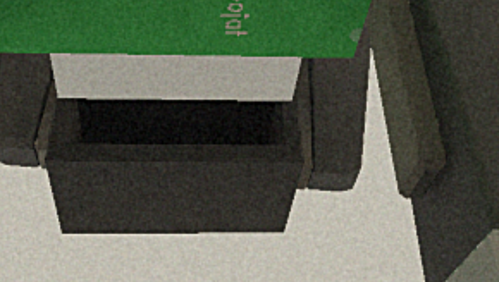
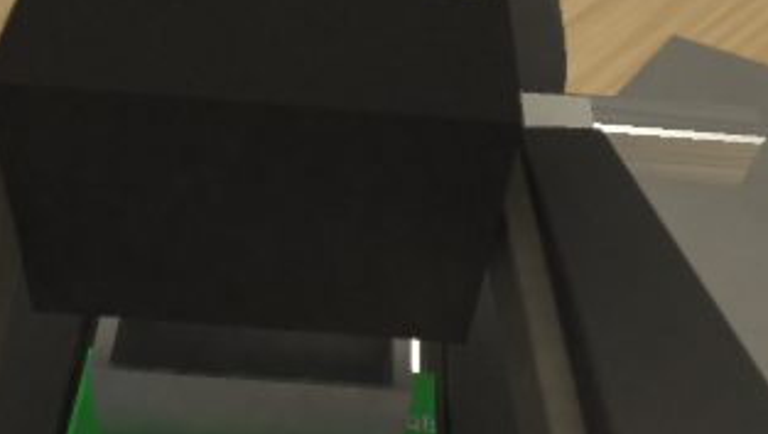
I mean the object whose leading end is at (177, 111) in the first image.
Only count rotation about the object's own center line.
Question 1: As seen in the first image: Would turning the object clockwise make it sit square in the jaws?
yes
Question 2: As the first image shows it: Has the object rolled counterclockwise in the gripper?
yes
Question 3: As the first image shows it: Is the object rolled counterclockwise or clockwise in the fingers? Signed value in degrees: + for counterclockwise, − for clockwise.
+5
